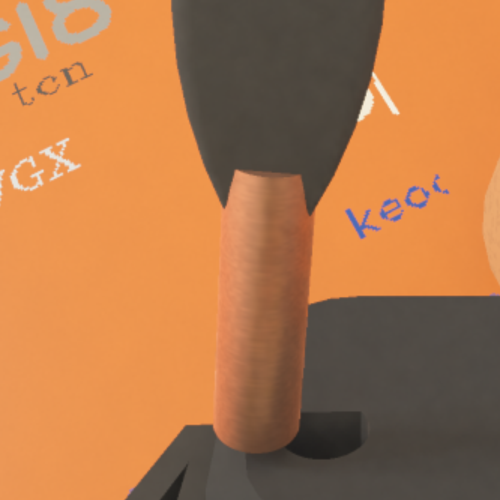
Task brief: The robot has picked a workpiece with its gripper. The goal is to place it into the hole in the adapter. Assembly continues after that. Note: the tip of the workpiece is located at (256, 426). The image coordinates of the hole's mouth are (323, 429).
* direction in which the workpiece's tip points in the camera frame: [-0.09, 0.92, 0.39]

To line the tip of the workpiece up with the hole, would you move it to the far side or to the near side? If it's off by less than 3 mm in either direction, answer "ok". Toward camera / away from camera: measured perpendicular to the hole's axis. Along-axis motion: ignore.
ok

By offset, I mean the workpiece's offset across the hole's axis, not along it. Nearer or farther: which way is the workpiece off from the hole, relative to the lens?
Nearer
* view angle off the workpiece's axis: 52°
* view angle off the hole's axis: 52°
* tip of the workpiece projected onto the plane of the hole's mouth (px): (257, 443)
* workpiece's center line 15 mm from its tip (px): (269, 188)

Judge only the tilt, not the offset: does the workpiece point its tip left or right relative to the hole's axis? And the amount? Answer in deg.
5° left

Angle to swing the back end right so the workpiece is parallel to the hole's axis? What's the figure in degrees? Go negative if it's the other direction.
-5
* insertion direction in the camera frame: [0.00, 0.92, 0.39]
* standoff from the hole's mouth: 1.2 mm
